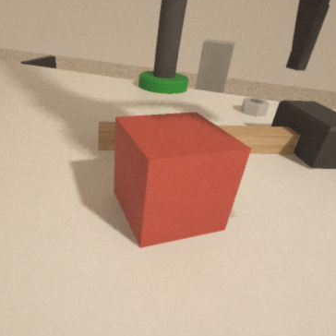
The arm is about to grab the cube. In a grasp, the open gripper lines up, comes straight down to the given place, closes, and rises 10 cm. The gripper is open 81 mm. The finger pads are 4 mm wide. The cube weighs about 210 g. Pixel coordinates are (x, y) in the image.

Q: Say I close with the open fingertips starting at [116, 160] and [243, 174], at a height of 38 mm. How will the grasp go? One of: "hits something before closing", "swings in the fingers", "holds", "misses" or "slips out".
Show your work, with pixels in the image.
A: Way in: clear.
The fingers overlap it by 23 mm from their tips.
Width at the pads: 69 mm
Once gripped, the pads press on it about 25° from head-on.
Weight: about 210 g
Center of mass: [170, 173], 5 mm horizontally from the middle of where it's gripped
The pads can hold that.
Answer: holds
